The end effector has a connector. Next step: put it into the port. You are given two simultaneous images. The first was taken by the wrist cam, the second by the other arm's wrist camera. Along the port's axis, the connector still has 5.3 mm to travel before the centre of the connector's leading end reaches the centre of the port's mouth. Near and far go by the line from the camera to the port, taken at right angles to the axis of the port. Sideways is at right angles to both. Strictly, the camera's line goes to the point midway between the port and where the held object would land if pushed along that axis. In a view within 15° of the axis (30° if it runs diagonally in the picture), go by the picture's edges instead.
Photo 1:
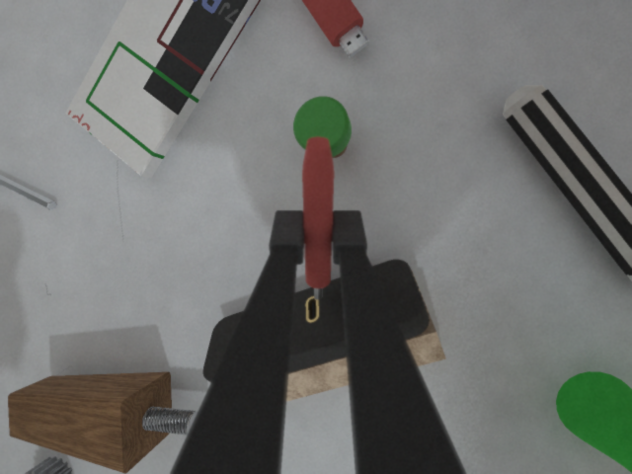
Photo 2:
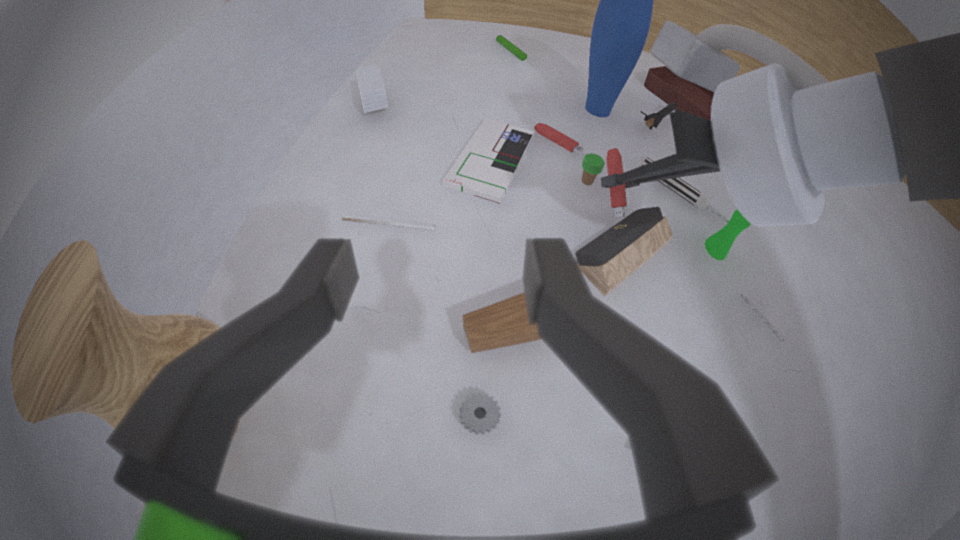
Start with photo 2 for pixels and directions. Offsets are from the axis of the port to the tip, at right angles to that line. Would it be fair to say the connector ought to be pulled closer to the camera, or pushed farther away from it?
pulled
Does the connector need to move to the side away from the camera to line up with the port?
No
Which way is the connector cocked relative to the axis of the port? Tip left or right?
Left
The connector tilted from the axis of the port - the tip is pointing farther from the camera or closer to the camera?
Closer
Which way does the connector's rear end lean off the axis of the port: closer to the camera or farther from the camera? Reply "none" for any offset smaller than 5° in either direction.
Farther
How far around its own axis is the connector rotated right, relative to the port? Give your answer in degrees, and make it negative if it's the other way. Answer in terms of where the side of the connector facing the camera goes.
-2.4
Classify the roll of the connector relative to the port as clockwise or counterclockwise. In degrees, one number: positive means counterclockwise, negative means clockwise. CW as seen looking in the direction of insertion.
-2.4
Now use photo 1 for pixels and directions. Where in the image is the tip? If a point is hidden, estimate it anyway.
(318, 290)
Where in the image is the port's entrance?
(312, 308)
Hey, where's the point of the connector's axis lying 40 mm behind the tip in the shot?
(318, 174)
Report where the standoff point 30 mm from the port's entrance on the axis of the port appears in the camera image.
(266, 244)
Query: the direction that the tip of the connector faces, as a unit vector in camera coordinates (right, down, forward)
[0.00, 0.80, 0.59]
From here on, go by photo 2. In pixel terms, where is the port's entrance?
(620, 226)
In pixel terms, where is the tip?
(620, 217)
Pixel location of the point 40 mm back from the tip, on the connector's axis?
(614, 160)
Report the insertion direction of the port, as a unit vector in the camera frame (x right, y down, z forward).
[0.43, 0.87, 0.23]
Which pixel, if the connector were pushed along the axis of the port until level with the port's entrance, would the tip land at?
(622, 224)
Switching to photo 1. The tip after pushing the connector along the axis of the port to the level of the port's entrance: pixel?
(324, 300)
